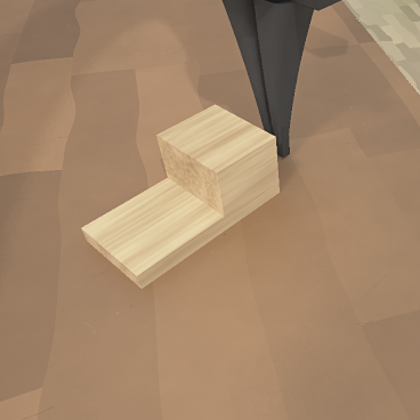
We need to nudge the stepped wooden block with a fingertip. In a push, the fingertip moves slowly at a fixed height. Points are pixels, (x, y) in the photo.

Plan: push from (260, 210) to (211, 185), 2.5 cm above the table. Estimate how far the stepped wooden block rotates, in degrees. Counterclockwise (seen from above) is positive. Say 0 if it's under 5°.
-6
